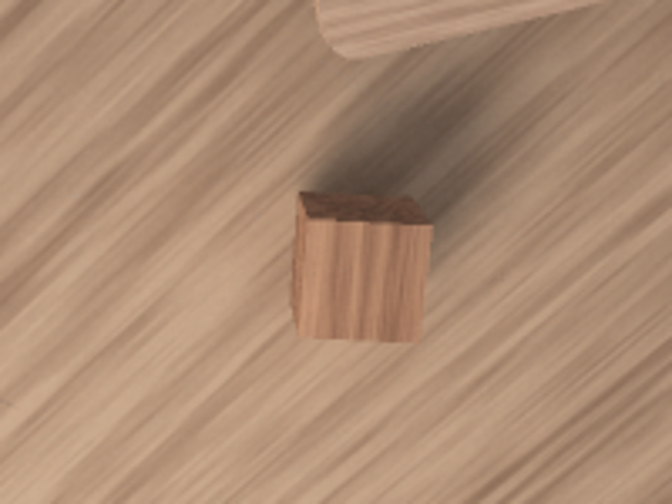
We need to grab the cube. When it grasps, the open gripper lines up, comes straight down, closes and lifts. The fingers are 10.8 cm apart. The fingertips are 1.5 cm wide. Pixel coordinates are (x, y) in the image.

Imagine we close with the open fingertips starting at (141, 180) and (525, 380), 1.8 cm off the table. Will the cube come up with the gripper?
Yes.
